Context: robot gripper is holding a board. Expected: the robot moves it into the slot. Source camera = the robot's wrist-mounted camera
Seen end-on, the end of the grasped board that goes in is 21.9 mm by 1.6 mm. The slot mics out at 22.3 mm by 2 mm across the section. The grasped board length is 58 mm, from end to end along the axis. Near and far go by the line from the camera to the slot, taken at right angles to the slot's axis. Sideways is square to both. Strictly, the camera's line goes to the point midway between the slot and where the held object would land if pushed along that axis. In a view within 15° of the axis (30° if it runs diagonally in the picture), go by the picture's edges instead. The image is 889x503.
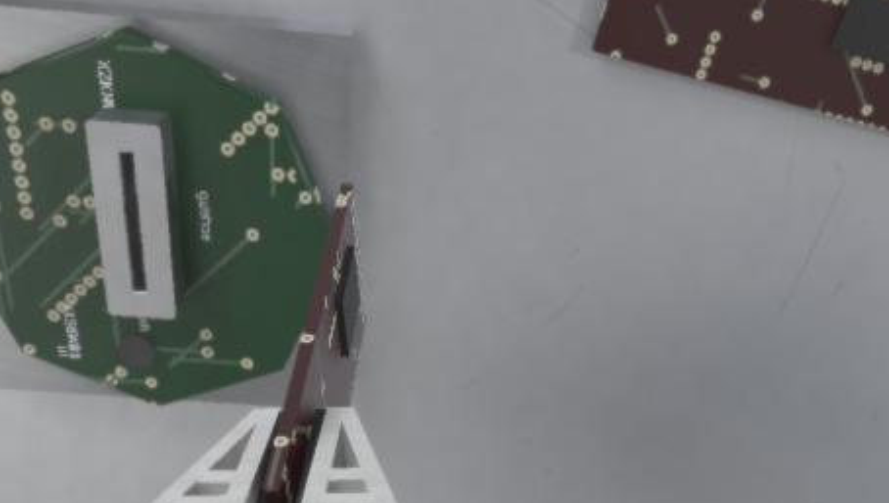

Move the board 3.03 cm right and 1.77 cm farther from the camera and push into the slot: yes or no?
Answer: No. That move goes the wrong way. Swing the board's back end 10 degrees closer to the camera, pivoting on its tip. Turn it 6 degrees clockwise, as seen from its back end. Move the board 3.03 cm left and 1.77 cm farther from the camera. Then push it straight in.
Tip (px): (354,253)
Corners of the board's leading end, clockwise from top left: (341,182), (353,182), (366,316), (355,316)
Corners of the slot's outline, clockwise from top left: (118,152), (132,153), (145,292), (133,291)
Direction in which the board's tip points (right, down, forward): [0.04, -0.68, 0.73]
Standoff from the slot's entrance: 1.31 cm
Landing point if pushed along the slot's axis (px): (361,220)
